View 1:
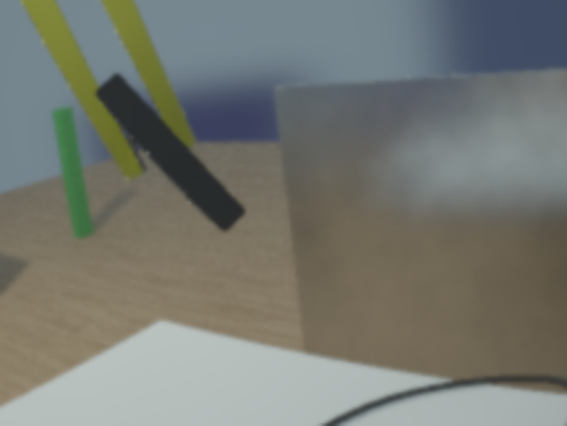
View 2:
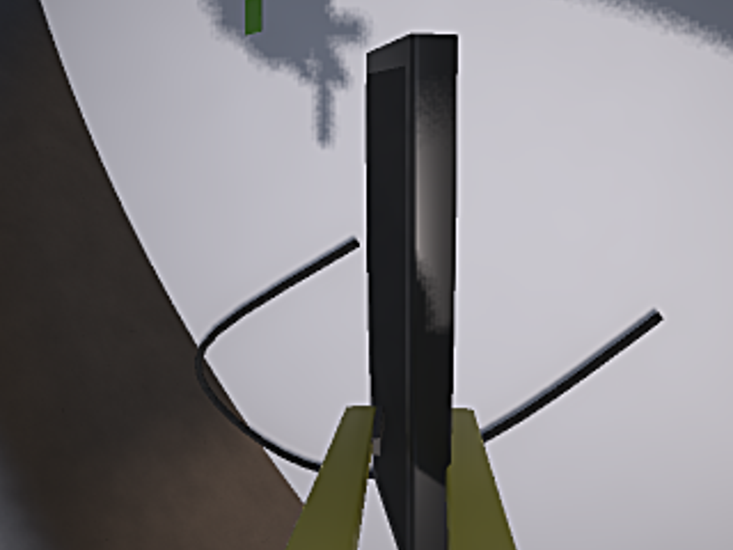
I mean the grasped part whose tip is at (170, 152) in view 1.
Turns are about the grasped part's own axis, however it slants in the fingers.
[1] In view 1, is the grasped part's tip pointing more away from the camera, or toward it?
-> Toward
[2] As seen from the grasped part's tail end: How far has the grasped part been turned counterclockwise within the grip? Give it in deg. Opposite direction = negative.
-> -15
